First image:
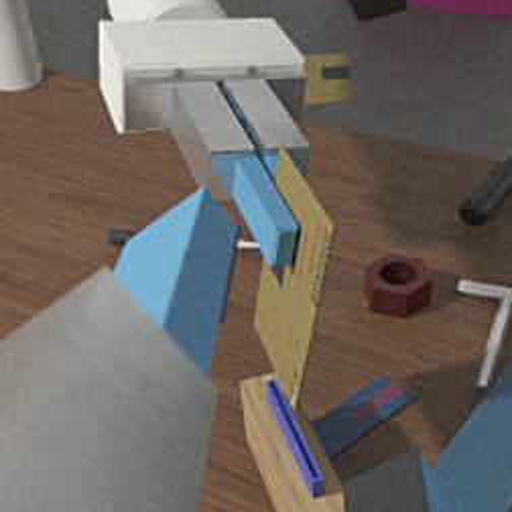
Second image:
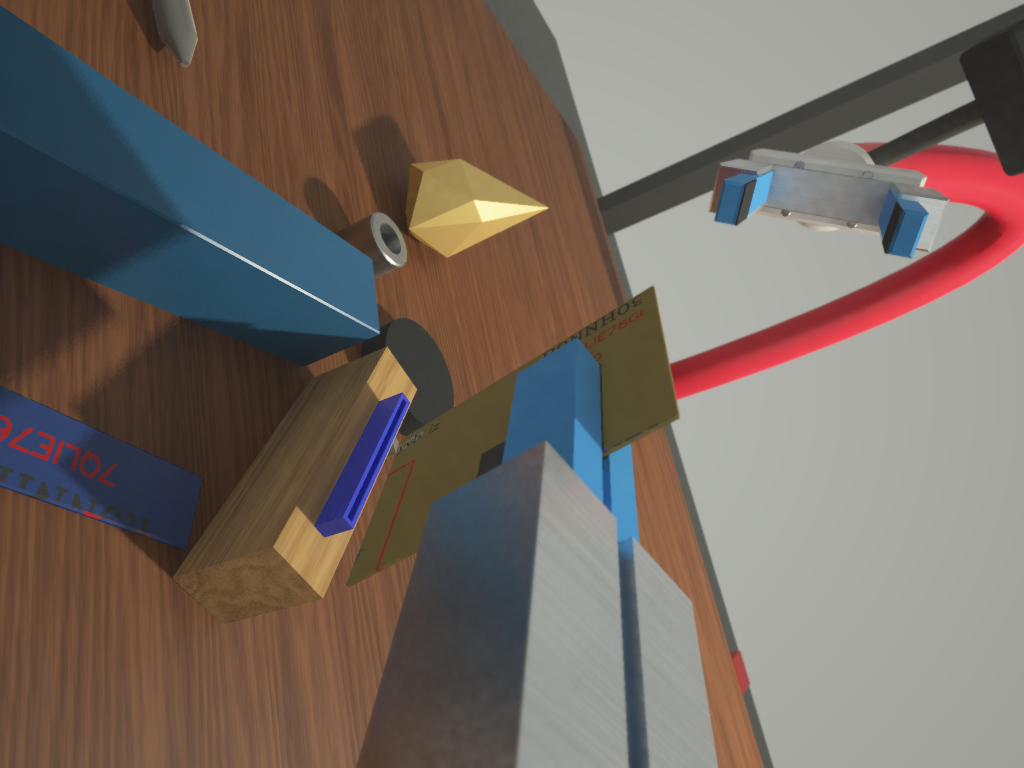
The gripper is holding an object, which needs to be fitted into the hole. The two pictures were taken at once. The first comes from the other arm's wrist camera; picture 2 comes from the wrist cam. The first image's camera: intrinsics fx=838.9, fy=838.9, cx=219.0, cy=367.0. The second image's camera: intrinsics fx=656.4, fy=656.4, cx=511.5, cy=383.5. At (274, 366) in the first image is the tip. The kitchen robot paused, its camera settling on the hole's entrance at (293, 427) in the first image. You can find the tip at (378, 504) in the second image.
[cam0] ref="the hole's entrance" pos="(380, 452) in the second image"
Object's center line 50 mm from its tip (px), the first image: (291, 268)
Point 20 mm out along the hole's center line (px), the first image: (291, 391)
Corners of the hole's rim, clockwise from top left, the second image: (403, 398), (406, 402), (352, 519), (348, 515)
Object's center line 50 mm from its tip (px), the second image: (528, 418)
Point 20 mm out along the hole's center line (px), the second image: (435, 433)
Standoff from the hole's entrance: 10 mm
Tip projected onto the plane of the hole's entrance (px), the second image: (348, 513)
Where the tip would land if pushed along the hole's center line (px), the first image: (275, 383)

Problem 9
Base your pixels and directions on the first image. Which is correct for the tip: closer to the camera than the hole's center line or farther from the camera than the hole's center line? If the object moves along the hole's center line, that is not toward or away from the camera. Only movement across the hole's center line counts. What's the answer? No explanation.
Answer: Farther

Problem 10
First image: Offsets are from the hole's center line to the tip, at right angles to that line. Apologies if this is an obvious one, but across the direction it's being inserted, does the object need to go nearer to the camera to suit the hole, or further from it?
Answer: nearer

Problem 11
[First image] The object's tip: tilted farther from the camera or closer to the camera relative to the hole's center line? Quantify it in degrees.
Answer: Closer, 0.3°

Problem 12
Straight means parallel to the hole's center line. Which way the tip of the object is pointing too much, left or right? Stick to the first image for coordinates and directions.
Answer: It points too much to the left.

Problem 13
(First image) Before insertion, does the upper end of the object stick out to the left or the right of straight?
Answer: right

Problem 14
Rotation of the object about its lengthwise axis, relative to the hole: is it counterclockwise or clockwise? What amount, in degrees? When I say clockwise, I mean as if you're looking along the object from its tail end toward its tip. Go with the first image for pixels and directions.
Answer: Counterclockwise, 0.3°
